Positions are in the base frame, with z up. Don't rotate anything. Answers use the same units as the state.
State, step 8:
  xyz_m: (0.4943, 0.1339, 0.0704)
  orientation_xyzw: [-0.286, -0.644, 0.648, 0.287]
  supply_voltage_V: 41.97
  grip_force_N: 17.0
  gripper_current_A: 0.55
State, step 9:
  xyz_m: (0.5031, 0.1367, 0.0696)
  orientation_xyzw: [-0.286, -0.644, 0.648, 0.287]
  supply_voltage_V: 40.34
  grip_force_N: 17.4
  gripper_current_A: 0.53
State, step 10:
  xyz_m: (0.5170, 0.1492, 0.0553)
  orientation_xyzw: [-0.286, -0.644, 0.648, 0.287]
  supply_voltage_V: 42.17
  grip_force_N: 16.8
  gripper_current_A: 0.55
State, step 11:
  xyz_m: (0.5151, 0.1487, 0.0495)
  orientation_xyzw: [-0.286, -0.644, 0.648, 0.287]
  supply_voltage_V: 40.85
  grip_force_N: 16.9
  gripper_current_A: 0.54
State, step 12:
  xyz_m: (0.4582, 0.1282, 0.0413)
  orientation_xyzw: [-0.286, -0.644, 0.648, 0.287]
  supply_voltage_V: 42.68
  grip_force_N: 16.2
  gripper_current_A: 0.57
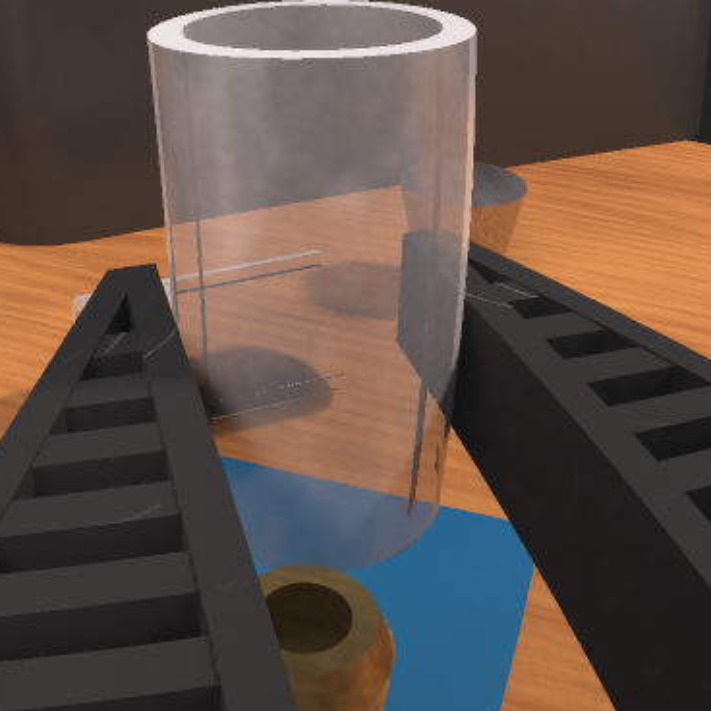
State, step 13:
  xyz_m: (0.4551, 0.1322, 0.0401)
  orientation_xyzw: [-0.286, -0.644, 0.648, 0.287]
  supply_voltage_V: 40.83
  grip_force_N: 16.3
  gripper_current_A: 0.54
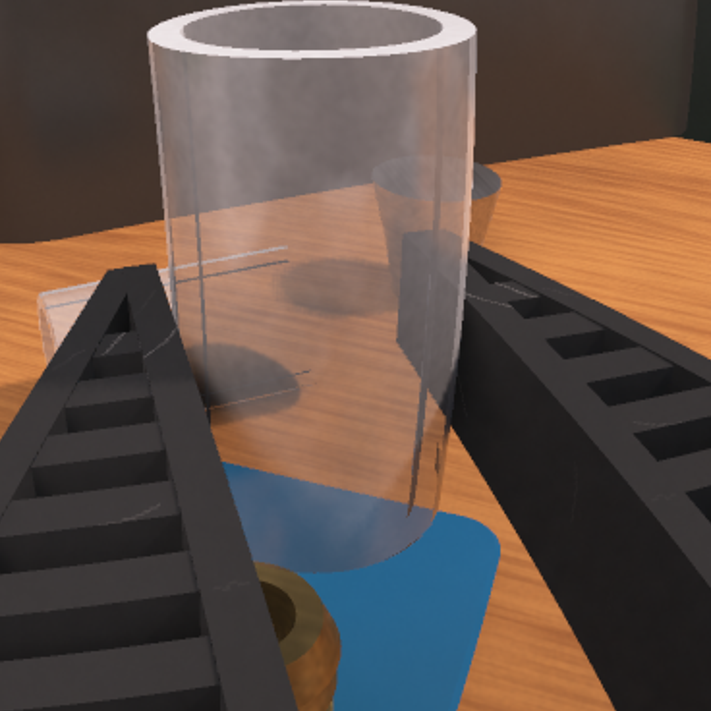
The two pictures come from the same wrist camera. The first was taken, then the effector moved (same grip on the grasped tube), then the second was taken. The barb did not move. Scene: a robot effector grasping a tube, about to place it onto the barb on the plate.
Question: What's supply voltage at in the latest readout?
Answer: 40.83 V
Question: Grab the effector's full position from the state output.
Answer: (0.4551, 0.1322, 0.0401)
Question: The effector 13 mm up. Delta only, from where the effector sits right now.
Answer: (0.0000, 0.0000, 0.0130)
